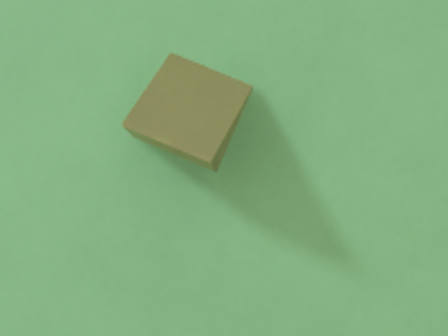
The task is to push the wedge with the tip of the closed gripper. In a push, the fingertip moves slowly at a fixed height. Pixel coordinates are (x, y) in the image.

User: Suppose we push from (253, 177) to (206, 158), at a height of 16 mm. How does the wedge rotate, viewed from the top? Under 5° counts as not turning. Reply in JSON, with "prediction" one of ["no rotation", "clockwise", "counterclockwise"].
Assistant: {"prediction": "clockwise"}

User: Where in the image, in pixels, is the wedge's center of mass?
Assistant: (185, 120)
